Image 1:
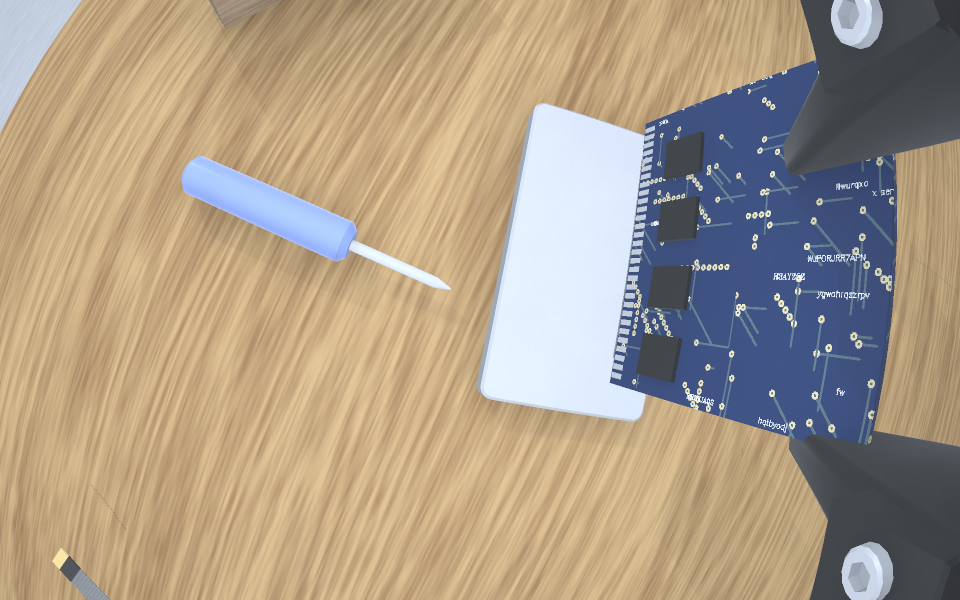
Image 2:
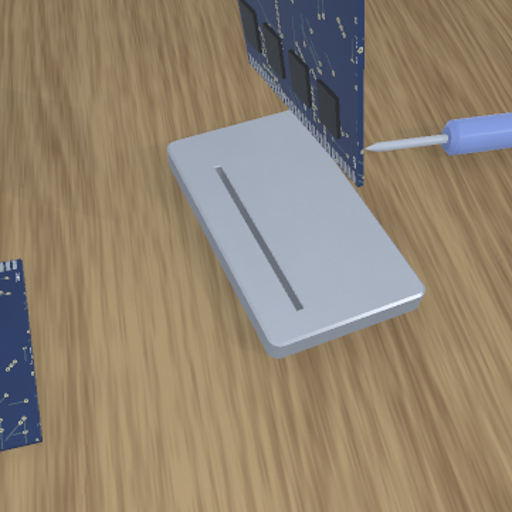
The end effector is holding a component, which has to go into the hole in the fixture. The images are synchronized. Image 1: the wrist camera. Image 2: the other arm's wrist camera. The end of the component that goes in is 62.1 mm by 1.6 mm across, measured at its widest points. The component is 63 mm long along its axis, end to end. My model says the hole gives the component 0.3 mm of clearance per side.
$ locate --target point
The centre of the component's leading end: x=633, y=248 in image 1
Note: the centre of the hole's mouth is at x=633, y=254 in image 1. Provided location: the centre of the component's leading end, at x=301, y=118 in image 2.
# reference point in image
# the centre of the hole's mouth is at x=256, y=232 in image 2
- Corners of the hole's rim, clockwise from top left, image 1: x=642, y=160, x=647, y=162, x=620, y=356, x=613, y=355
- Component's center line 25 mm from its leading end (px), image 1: x=713, y=242
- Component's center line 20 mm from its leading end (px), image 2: x=293, y=49
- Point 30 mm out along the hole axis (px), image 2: x=261, y=153
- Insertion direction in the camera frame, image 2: [-0.02, 0.48, 0.88]
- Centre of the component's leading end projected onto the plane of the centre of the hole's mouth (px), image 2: x=290, y=202
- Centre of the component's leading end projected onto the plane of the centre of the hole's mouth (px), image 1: x=584, y=266

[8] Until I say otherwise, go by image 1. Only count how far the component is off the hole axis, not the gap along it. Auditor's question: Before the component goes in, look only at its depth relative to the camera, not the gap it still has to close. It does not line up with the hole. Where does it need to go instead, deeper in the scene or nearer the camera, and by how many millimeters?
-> Deeper in the scene, 16.8 mm

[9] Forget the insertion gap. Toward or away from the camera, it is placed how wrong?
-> Too much toward the camera

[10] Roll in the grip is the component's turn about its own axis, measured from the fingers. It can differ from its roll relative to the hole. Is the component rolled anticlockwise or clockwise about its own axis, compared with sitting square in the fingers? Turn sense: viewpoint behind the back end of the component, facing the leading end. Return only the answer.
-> Clockwise

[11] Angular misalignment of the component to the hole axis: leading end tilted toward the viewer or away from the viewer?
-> Toward

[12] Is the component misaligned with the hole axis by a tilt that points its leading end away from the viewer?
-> No

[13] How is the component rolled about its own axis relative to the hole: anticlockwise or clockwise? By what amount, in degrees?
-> 2° anticlockwise

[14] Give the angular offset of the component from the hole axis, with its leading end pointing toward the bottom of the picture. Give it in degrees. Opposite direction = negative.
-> -9

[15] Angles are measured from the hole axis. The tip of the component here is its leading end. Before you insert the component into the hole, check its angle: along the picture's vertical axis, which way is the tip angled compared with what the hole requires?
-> Up
